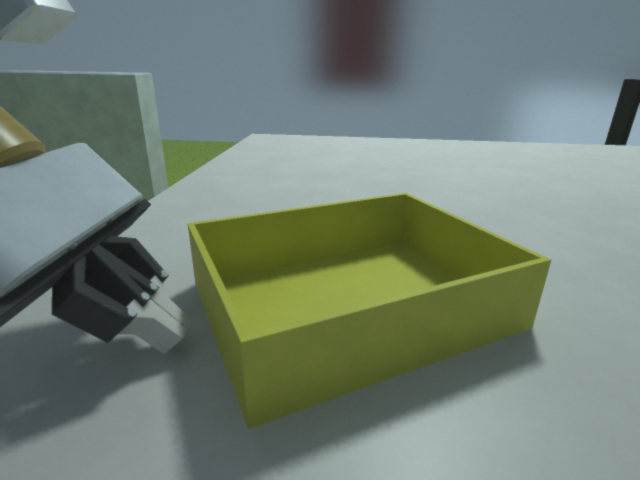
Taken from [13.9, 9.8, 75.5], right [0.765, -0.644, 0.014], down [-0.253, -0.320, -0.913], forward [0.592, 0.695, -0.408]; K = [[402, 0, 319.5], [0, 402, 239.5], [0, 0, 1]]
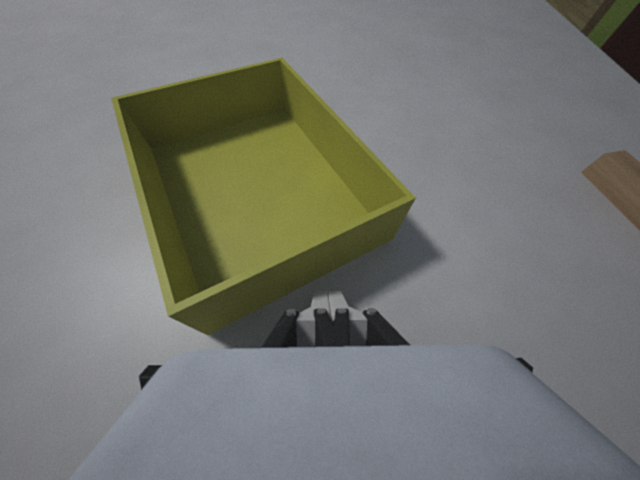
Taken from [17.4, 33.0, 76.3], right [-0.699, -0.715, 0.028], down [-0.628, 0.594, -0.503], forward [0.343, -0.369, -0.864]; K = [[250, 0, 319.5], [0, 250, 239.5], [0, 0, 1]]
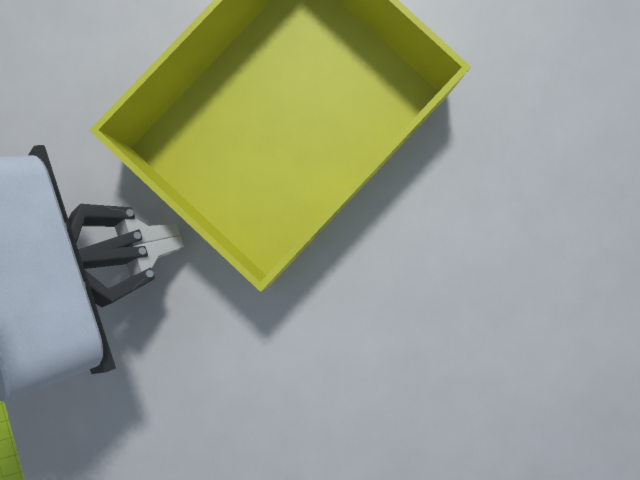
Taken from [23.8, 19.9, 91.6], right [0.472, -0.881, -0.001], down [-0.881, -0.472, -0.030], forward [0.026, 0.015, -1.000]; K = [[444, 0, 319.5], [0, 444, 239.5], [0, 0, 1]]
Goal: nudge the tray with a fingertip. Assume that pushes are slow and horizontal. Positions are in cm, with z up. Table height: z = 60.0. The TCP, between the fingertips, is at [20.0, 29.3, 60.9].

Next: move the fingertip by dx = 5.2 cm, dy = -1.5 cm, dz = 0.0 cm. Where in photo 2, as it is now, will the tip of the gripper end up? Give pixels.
[290, 237]

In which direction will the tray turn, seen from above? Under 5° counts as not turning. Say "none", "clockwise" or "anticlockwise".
none
